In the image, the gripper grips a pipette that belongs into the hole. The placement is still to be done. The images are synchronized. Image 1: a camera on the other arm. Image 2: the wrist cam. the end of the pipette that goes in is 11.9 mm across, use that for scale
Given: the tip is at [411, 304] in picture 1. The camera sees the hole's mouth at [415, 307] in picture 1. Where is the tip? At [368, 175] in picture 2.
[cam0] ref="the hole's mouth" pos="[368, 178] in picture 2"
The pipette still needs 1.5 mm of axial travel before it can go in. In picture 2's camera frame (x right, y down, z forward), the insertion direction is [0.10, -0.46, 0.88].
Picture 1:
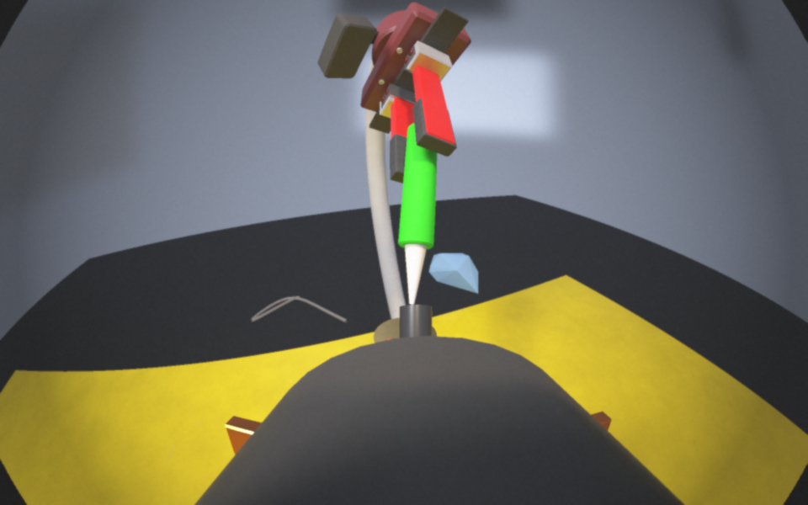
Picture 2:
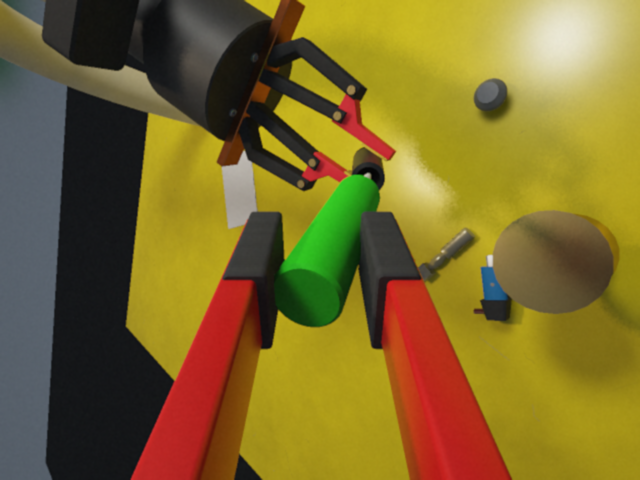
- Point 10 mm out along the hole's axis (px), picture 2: [368, 185]

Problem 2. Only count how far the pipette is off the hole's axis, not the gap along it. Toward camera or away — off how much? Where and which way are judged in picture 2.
2.2 mm toward the camera.

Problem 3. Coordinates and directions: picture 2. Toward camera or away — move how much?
2.2 mm away from the camera.
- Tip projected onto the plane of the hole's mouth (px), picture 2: [368, 174]

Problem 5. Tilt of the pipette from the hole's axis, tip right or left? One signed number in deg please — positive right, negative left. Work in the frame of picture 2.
8.9

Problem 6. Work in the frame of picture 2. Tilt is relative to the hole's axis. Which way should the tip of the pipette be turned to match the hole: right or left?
Left

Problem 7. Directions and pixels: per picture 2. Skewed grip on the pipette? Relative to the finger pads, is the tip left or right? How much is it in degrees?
14.8 deg right
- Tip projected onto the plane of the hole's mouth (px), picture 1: [411, 306]
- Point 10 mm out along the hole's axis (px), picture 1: [415, 288]
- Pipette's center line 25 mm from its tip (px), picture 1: [415, 258]
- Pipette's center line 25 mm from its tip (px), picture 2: [360, 191]

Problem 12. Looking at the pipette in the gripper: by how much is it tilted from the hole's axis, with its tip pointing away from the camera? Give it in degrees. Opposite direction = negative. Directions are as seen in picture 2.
1.3
